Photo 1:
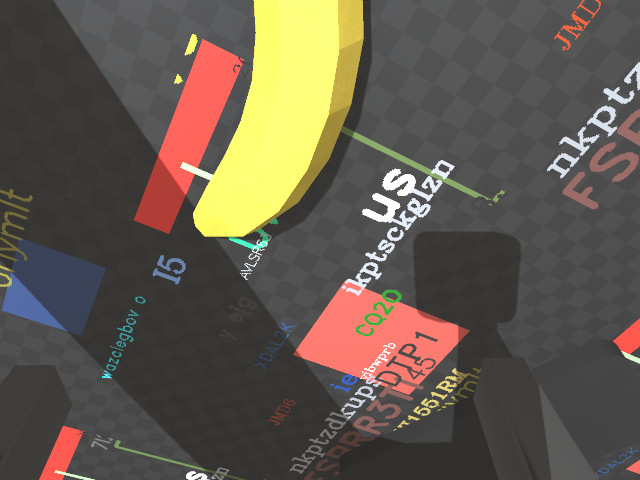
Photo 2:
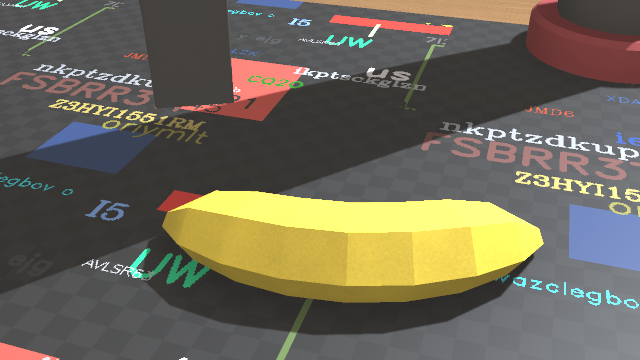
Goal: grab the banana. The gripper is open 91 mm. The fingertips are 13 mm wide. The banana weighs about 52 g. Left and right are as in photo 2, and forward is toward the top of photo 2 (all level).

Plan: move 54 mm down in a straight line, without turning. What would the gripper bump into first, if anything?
Nothing
